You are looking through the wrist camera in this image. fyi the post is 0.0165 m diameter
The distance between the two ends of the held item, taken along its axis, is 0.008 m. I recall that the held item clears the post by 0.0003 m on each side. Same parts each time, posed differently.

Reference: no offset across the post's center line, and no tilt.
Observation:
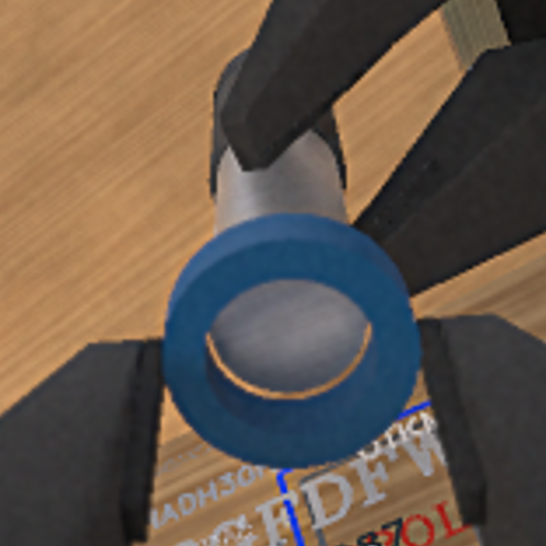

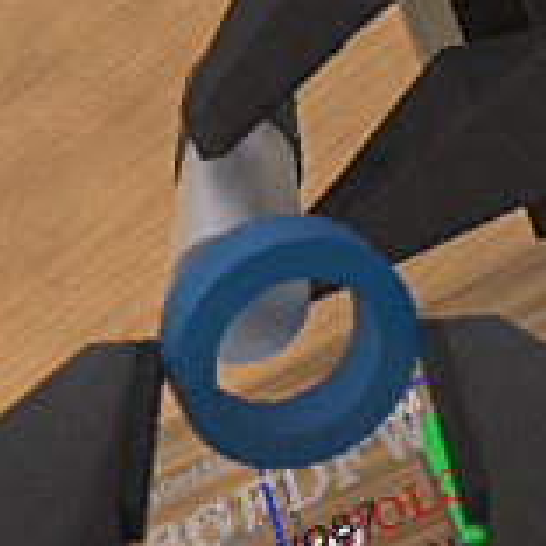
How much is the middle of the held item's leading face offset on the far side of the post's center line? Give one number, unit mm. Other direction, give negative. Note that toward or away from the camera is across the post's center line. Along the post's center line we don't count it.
-2

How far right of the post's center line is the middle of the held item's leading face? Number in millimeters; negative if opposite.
4

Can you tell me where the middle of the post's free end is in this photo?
[237, 298]

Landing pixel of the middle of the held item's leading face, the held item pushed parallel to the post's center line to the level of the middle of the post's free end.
[273, 282]

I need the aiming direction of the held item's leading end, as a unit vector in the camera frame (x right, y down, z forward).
[-0.20, -0.43, 0.88]

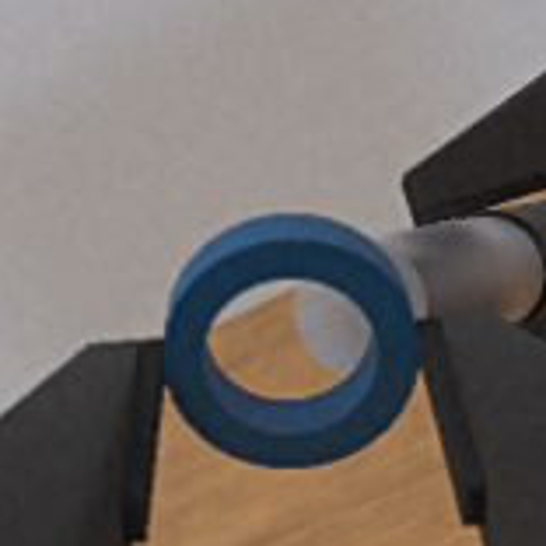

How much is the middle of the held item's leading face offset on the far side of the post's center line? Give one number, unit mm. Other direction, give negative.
0

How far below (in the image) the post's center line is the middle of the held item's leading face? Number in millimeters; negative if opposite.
0

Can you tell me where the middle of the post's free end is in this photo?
[358, 308]

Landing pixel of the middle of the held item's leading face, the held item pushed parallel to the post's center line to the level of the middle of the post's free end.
[357, 308]

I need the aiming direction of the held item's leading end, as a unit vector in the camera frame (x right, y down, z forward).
[0.08, -0.45, 0.89]

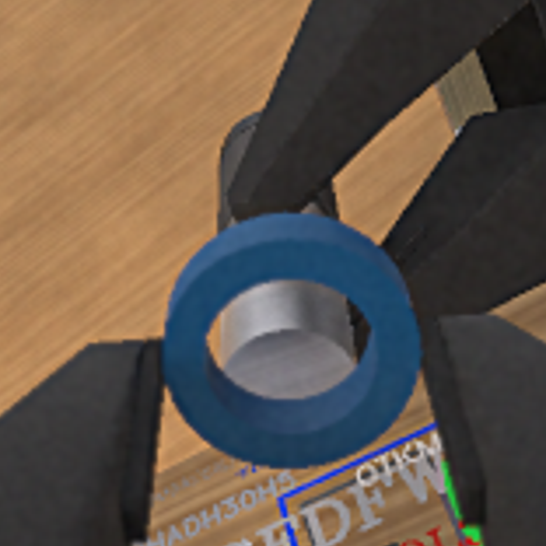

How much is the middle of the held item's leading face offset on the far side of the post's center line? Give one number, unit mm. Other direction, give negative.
-13

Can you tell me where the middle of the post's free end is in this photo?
[289, 393]

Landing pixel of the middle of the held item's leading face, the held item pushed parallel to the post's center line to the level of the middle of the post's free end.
[285, 286]

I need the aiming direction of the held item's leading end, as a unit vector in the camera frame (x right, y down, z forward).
[0.08, -0.45, 0.89]

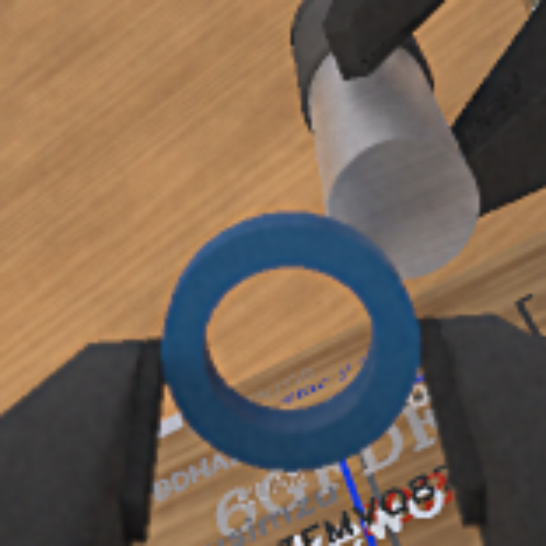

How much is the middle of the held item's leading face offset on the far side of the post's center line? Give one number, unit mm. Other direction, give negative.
6

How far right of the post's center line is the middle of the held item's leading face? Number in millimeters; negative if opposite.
-14

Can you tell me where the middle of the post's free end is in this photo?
[402, 210]

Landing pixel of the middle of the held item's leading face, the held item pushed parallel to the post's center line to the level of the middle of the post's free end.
[284, 281]

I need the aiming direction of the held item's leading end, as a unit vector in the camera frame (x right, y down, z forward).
[0.11, -0.29, 0.95]

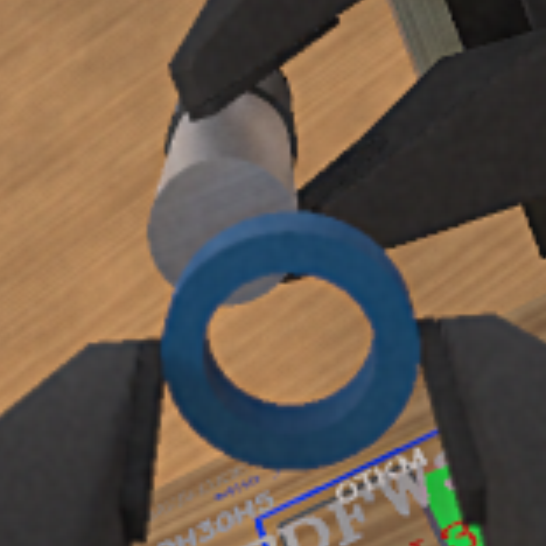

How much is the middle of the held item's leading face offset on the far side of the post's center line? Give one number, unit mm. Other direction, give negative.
8

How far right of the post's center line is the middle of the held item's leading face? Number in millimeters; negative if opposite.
7

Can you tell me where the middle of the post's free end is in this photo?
[223, 233]

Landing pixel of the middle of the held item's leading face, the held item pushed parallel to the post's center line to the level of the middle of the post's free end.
[288, 307]

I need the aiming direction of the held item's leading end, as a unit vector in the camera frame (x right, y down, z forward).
[0.13, -0.37, 0.92]
